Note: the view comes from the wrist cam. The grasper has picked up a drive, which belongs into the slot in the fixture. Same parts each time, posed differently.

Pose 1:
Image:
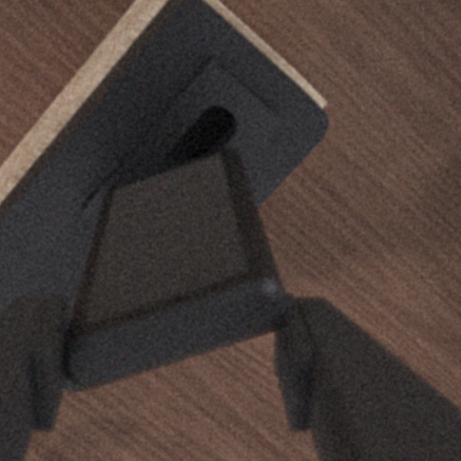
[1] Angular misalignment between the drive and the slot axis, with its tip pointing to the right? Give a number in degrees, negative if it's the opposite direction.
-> 3

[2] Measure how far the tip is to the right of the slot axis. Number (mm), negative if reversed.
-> -2.5

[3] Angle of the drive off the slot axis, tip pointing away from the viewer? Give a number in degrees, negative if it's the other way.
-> 5

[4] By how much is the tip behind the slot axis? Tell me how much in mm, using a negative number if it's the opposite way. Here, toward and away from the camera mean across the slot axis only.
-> 1.1
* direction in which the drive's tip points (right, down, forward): [0.00, -0.34, 0.94]

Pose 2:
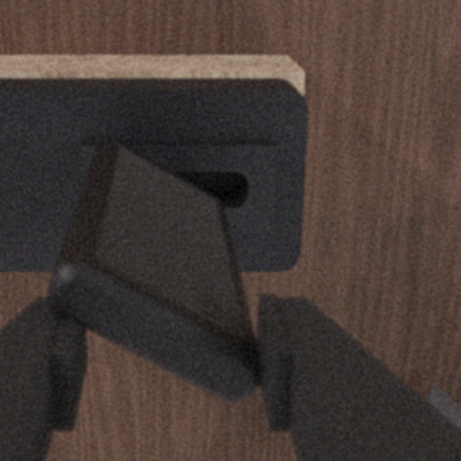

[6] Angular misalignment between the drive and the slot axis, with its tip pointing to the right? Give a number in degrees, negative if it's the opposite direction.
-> -1

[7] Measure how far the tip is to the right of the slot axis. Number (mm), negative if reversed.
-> -4.2

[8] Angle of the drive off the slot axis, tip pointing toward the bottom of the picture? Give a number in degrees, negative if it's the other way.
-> 0

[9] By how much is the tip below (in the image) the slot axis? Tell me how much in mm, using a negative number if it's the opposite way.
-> -4.6
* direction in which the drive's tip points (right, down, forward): [-0.01, -0.34, 0.94]

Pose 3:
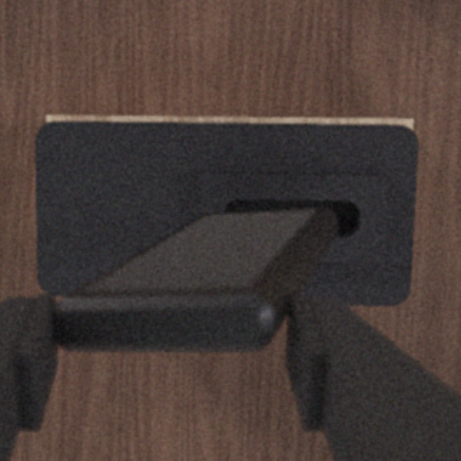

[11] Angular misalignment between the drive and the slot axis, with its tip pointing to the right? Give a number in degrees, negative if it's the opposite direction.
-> 11

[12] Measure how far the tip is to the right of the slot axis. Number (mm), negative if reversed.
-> -6.1

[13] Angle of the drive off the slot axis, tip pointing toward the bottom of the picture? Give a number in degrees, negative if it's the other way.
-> -3

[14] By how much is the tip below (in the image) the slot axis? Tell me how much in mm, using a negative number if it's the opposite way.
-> -0.3
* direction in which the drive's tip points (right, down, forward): [0.29, -0.20, 0.94]

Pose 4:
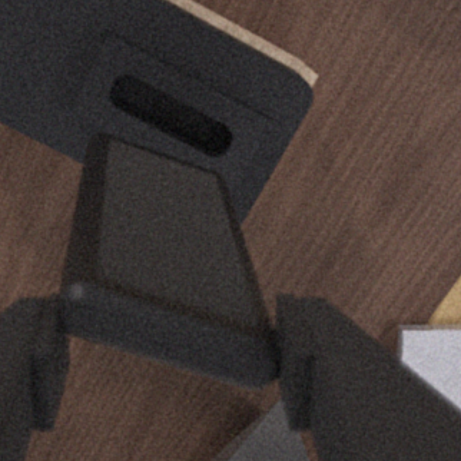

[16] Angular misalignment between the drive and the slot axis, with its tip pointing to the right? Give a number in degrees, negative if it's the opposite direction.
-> -3

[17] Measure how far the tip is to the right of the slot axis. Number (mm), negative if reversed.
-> -3.2

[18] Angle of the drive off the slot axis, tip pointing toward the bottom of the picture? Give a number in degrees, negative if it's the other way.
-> -3

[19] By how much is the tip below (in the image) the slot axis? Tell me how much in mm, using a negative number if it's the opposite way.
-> 5.9
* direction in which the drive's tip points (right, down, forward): [-0.04, -0.38, 0.92]

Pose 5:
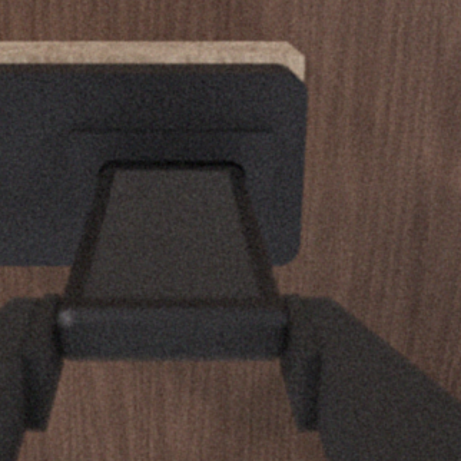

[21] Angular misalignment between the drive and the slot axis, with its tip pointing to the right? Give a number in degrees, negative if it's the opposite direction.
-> 0

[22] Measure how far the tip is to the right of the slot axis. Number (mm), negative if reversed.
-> 0.0

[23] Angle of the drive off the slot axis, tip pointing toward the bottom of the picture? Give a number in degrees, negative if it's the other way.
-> 0

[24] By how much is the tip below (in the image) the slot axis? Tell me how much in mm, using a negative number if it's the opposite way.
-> 0.0
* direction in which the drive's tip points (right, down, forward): [0.00, -0.34, 0.94]

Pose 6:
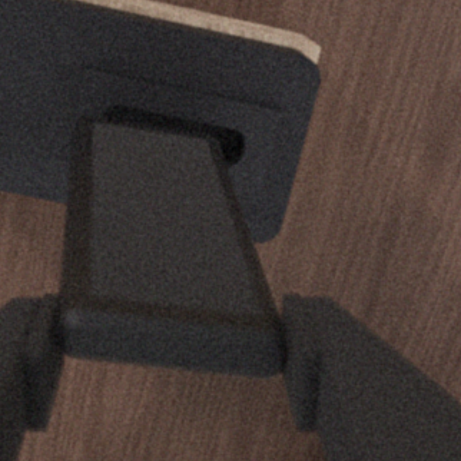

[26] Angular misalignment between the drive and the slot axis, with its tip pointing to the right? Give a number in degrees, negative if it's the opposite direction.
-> -4

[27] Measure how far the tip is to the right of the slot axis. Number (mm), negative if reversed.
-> -5.8

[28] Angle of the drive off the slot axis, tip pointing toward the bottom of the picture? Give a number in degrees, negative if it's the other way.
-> -8

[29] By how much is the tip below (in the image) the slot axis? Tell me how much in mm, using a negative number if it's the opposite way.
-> -1.1
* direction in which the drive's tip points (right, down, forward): [-0.08, -0.47, 0.88]

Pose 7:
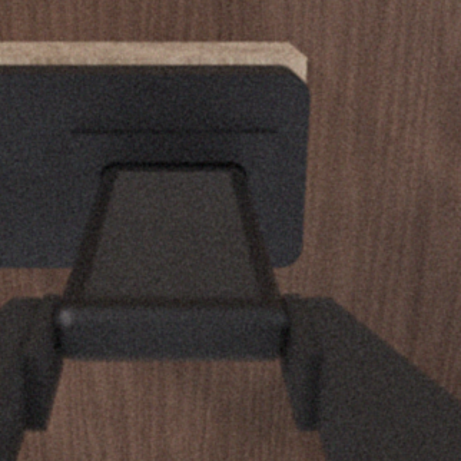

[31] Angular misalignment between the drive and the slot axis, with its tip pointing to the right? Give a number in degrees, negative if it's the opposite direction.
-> 0

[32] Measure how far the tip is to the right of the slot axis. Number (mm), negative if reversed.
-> 0.0

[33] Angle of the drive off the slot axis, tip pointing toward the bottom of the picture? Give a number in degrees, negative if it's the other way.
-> 0

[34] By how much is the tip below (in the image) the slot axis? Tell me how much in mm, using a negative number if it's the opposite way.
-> 0.0
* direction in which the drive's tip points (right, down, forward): [0.01, -0.33, 0.94]

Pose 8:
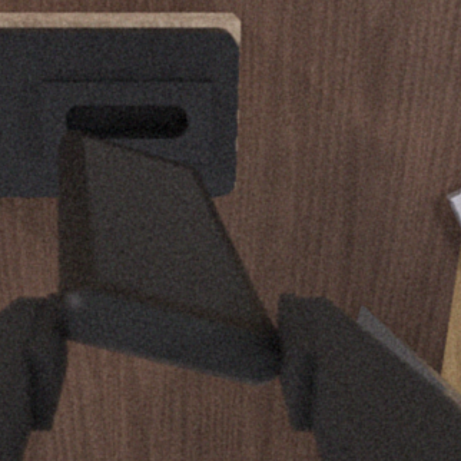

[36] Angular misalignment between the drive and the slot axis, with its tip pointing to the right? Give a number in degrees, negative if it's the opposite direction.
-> -7

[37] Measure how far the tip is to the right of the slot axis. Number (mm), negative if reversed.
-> 2.8

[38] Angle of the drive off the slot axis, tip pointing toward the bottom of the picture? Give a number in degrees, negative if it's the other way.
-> -4

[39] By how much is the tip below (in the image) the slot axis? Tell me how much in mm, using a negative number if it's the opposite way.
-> 0.1
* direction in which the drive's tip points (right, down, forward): [-0.12, -0.40, 0.91]
